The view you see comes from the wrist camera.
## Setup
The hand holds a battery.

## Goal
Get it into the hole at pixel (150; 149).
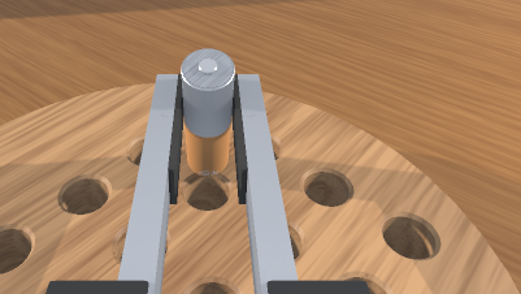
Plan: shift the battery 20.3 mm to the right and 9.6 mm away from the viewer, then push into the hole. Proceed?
No. That move goes the wrong way. Tilt the battery's back end 18.0° away from the viewer, pivoting on its bottom. Shift the battery 20.3 mm to the left and 9.6 mm away from the viewer. Then guide it straight in.
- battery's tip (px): [207, 157]
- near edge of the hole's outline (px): [149, 164]
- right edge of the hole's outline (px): [170, 148]
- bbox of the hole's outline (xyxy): [128, 135, 170, 164]
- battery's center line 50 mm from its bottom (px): [207, 68]
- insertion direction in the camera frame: [0.00, 0.83, 0.56]
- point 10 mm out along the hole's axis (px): [148, 128]
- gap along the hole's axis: 3.4 mm
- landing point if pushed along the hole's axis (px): [207, 165]
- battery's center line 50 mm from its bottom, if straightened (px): [207, 31]
